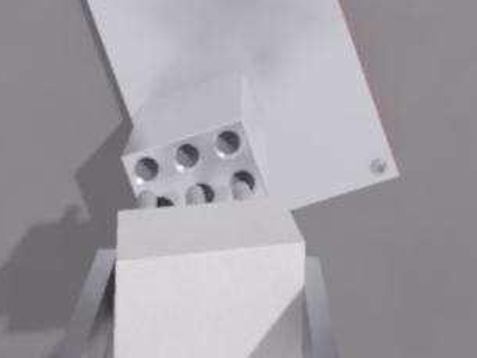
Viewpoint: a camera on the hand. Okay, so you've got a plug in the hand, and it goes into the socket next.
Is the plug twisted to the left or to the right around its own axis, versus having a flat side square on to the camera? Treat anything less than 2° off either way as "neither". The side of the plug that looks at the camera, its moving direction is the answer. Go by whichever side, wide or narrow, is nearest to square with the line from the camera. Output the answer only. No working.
Right
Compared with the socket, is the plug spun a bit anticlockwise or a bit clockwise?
clockwise
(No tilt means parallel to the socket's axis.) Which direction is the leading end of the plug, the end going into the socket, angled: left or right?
left
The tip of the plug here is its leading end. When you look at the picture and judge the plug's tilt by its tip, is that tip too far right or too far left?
The tip is too far left.
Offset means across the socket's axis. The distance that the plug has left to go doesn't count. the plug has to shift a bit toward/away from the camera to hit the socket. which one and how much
toward, 3.2 mm
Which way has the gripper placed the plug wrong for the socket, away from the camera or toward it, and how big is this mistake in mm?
Away from the camera, 3.2 mm.
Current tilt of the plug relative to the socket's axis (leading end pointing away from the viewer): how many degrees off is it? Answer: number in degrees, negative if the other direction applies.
+7
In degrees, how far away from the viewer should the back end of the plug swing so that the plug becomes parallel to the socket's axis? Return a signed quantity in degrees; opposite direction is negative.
+7
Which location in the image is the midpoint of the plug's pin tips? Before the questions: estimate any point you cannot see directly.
(193, 218)
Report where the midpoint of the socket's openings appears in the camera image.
(194, 177)
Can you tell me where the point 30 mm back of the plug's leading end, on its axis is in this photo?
(210, 308)
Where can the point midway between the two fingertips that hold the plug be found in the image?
(207, 279)
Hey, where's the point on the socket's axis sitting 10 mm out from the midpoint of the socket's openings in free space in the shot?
(190, 200)
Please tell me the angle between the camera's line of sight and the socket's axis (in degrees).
32°
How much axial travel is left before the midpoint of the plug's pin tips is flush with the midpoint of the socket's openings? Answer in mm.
11.9 mm
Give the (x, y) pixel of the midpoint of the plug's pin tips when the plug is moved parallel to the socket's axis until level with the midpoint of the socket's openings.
(198, 189)
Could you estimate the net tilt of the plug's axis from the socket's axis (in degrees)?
13°
